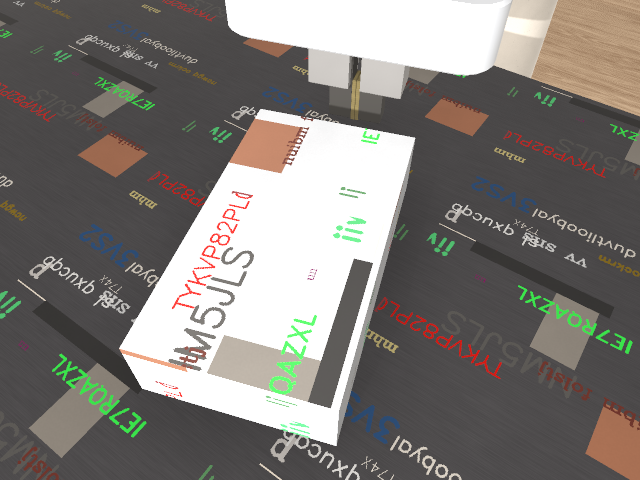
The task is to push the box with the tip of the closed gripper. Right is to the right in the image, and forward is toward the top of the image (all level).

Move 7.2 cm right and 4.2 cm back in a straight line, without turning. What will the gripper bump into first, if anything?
Nothing
